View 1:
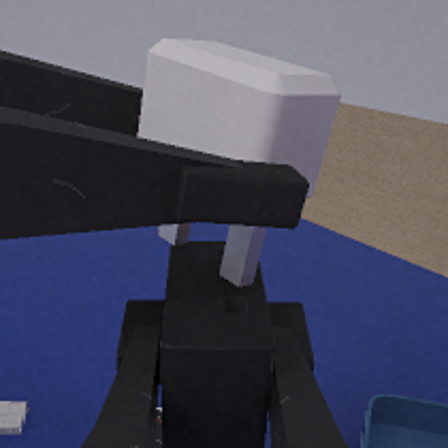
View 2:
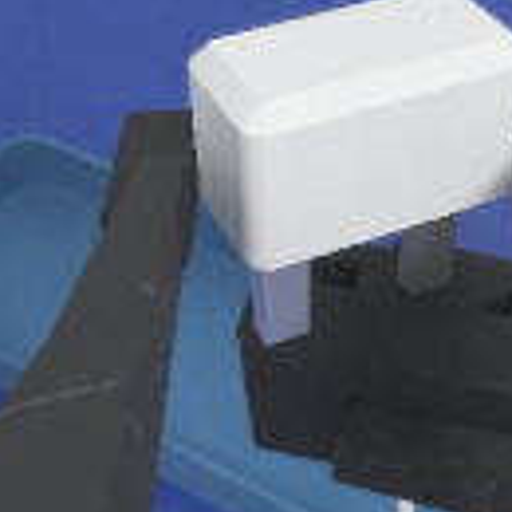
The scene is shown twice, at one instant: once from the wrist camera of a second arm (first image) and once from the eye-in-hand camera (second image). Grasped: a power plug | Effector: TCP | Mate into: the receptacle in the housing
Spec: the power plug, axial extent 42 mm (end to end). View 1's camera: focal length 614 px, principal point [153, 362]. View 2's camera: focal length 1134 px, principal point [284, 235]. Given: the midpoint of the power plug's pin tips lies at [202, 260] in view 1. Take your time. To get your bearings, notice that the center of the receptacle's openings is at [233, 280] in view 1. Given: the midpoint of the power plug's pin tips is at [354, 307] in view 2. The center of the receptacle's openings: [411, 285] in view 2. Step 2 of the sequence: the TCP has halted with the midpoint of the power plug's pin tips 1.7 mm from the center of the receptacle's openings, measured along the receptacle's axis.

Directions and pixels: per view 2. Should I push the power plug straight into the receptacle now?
No. Swing the power plug's tail end 9° to the near side, pivoting on its leading end. Turn it 40° clockwise, as seen from its tail end. Shift the power plug 7.8 mm right and 5.4 mm to the far side. Then guide it straight in.
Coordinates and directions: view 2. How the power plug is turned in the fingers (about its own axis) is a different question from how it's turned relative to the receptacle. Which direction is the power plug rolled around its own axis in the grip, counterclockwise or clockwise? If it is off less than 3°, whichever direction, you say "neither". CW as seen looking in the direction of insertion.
Counterclockwise
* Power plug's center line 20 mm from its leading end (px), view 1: [220, 171]
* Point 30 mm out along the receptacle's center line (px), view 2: [417, 129]
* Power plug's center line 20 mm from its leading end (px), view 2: [357, 191]
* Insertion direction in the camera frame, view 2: [0.06, 0.66, 0.75]
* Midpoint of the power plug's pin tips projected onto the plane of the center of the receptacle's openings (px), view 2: [354, 314]
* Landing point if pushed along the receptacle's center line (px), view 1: [202, 266]
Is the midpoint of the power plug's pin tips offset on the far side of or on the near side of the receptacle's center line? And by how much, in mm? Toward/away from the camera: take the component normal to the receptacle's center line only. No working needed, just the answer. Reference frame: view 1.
Far side, 6.3 mm
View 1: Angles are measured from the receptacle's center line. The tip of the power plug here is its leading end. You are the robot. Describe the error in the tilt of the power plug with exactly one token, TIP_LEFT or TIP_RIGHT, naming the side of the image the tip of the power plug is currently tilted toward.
TIP_LEFT
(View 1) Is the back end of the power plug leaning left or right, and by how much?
Right, 9°
